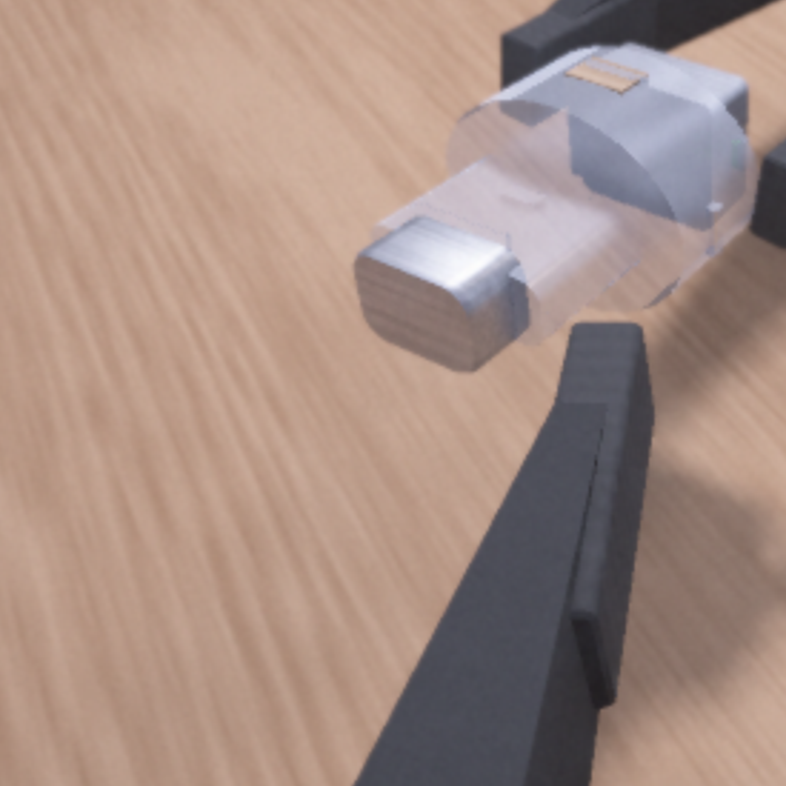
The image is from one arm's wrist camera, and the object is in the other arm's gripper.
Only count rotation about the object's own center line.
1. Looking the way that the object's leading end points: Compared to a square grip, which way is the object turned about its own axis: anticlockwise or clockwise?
clockwise
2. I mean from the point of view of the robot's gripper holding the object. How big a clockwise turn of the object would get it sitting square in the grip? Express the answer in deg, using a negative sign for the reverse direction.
-7.6
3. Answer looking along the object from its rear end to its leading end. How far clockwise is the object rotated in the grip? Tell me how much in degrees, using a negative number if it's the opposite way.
7.6
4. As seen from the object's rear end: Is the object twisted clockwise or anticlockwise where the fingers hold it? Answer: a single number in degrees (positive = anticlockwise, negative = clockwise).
-7.6
